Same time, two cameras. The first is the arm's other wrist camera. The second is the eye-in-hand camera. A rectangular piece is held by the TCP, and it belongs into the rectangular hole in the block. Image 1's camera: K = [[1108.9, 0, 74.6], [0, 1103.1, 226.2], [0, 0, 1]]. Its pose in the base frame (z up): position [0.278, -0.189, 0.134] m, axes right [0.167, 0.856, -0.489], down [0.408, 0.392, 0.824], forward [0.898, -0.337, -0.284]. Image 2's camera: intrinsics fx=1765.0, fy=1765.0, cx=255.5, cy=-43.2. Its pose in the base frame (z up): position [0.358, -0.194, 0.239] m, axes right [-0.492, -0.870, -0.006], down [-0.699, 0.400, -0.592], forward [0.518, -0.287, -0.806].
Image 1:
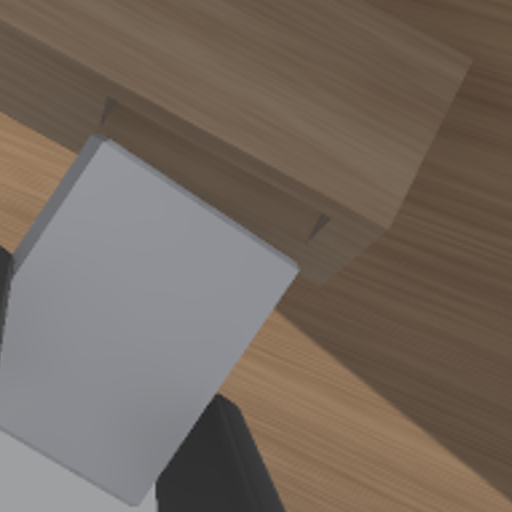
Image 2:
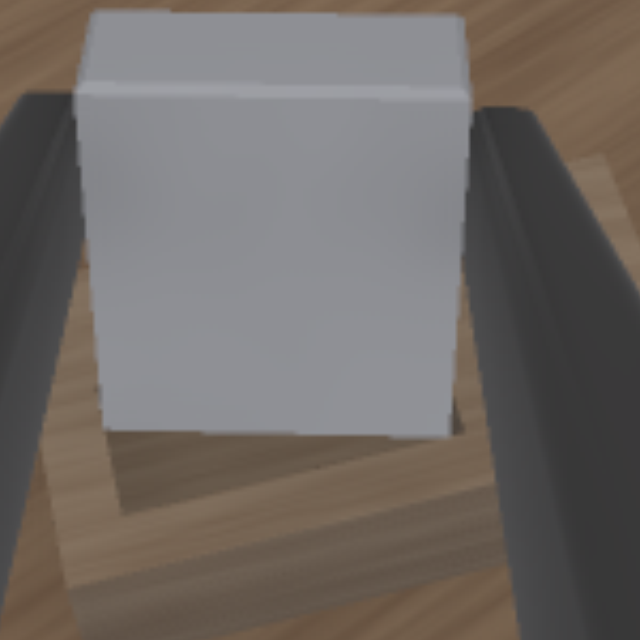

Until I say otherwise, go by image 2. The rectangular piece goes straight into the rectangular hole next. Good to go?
Not yet. Tilt the rectangular piece's rear end 21° toward the viewer, pivoting on its leading end. Turn it 16° anticlockwise, as seen from its rear end. Then guide it straight in.
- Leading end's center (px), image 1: [196, 196]
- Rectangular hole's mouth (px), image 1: [209, 173]
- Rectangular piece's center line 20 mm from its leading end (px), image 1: [115, 318]
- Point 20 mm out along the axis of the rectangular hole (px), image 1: [139, 295]
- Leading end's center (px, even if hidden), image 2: [277, 392]
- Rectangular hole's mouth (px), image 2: [278, 409]
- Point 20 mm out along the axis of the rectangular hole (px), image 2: [279, 321]
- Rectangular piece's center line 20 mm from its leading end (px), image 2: [276, 233]
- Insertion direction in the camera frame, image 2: [0.01, 0.59, 0.81]
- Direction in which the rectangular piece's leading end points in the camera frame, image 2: [0.01, 0.84, 0.55]
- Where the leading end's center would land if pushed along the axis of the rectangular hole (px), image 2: [277, 408]
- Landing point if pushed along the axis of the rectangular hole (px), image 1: [209, 173]

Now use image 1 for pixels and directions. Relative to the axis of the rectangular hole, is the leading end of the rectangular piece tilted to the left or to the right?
Right

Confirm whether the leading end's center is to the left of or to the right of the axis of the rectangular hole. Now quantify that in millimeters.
0.1 mm right
